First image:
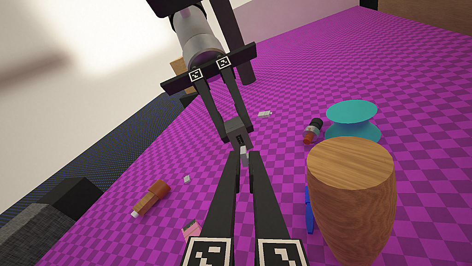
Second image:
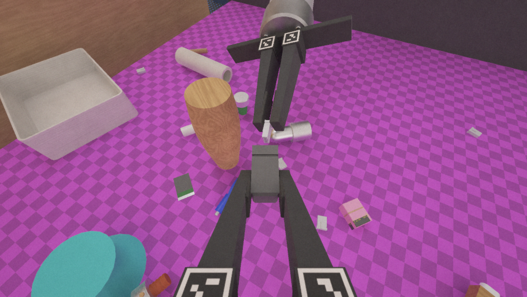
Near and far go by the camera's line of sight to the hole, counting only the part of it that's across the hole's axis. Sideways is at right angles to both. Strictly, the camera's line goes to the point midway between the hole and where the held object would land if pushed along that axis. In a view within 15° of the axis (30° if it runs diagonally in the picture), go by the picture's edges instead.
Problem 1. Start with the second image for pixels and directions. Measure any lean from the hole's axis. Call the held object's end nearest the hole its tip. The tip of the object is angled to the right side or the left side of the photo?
It is angled to the left side.
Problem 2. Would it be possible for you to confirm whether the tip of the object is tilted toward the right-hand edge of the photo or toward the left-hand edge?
It is tilted toward the left-hand edge.
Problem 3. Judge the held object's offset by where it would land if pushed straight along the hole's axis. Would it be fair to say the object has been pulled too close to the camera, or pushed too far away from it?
pushed
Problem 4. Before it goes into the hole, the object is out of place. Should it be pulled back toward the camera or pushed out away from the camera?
Pulled back
